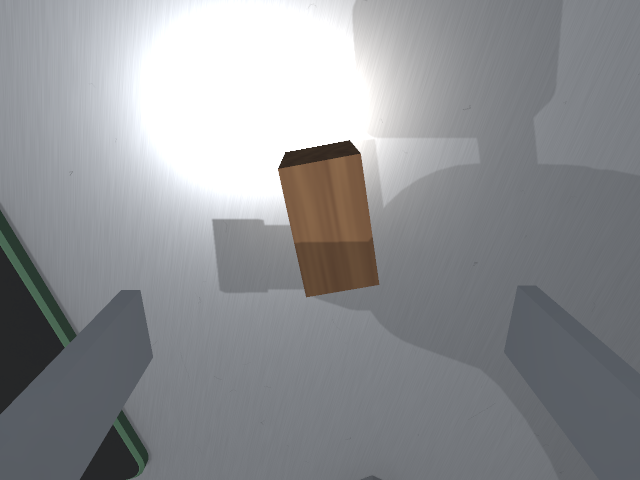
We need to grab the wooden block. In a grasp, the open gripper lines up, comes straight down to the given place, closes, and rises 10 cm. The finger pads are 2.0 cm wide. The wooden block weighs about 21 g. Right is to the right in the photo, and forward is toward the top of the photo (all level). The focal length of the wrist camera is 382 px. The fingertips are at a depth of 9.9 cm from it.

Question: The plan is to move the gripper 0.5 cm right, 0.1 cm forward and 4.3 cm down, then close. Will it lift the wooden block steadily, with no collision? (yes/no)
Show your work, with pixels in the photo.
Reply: Open fingertips: (208, 253) and (466, 251)
Their height above the table: 1.6 cm
Way in: clear.
The fingers overlap it by 1.8 cm from their tips.
Width at the pads: 2.6 cm
Once gripped, the pads press on it head-on.
Weight: about 21 g
Center of mass: (329, 214), 1.6 cm horizontally from the middle of where it's gripped
The pads can hold that.
Answer: yes

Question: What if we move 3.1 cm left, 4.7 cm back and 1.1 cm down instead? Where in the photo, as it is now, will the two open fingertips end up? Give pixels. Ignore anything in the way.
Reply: (88, 430) and (376, 425)

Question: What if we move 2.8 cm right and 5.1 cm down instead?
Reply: (273, 248) and (517, 246)
